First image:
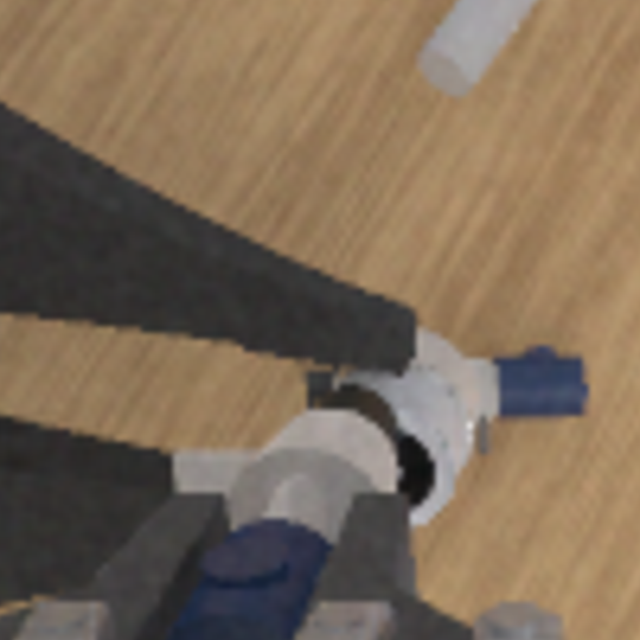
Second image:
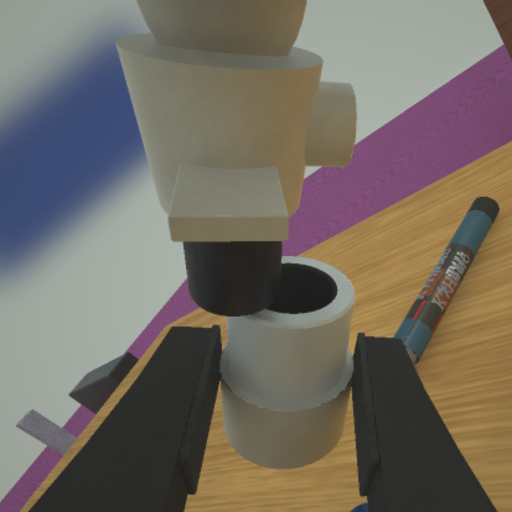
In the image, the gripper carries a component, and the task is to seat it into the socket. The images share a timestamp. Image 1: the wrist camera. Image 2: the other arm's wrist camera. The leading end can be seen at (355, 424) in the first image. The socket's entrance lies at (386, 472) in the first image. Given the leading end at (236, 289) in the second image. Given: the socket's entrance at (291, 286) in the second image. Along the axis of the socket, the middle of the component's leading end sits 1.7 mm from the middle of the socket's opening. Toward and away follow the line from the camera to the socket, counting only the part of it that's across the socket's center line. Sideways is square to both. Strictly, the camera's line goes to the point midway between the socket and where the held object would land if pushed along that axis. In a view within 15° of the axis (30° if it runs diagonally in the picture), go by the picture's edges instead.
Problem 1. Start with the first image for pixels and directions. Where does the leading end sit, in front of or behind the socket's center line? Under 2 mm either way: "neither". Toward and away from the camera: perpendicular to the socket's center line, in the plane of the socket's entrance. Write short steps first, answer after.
The first image: leading end at (355, 424), socket at (386, 472)
The second image: leading end at (236, 289), socket at (291, 286)
Let g be the gap along the axis, d the offset away from the first image's camera, and s the offset to the right in the first image
s ≈ -5.6 mm
In the first image it looks -4.9 mm out along the axis: 0.44 g + 0.9 d + 0.03 s = -4.9
In the second image it looks -0.8 mm out along the axis: 0.84 g - 0.13 d + 0.53 s = -0.8
Solving: g = 1.6 mm, d = -6.1 mm
Answer: in front

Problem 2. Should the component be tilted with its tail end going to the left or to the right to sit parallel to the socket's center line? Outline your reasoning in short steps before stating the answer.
Leading end at (355, 424)
50 mm back along its center line: (261, 622)
If it were straight, that would be at (286, 624)
The difference has a component of 24.4 px to the left
At about 10.41 px/mm, that's 24.4 / 10.41 = 2.3 mm
Its tail end leans asin(2.3 / 50) = 3° that way, so its leading end points to the right
Answer: right
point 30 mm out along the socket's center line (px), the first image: (355, 582)
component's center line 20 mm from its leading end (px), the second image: (229, 135)
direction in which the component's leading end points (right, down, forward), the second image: [-0.11, 0.79, 0.60]
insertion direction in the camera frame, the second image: [-0.10, 0.82, 0.56]
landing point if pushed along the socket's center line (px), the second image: (236, 299)
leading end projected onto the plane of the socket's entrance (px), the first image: (357, 419)

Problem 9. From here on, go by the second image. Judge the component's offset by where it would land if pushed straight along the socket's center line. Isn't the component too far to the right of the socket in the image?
No

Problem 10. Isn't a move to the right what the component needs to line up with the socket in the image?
Yes
